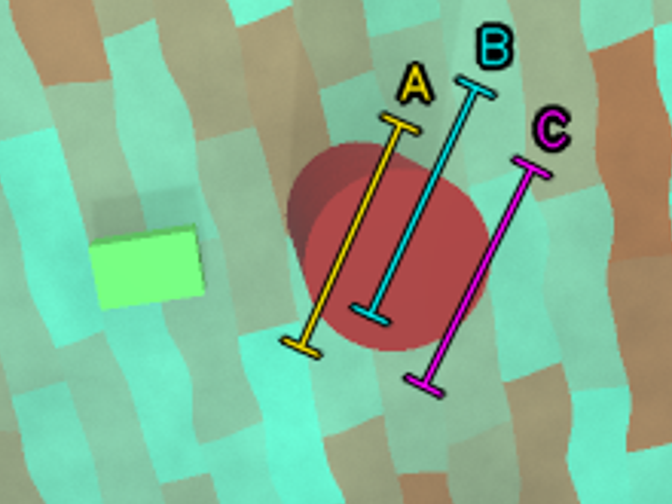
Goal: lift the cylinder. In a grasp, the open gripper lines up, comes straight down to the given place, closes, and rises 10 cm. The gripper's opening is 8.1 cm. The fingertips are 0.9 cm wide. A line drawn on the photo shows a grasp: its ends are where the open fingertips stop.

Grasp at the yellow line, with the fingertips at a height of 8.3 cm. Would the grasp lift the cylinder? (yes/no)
yes
